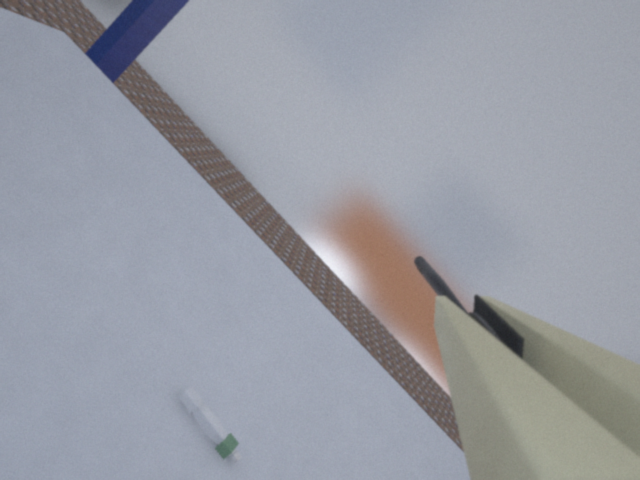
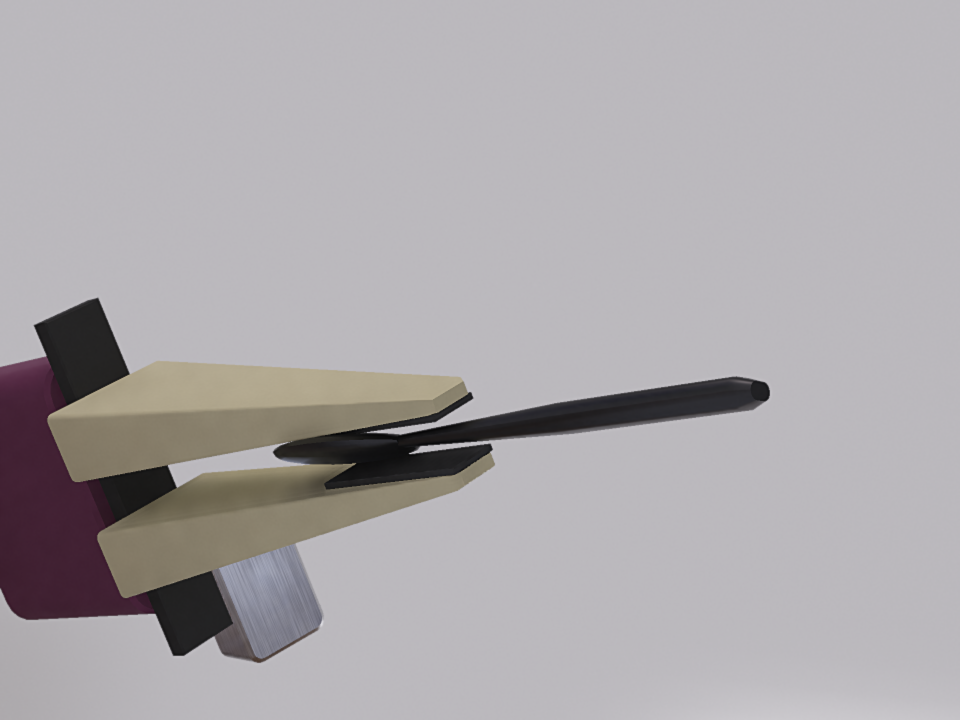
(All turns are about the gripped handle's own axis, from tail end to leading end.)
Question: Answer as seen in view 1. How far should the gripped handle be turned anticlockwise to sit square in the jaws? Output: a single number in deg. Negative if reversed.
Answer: -28.0
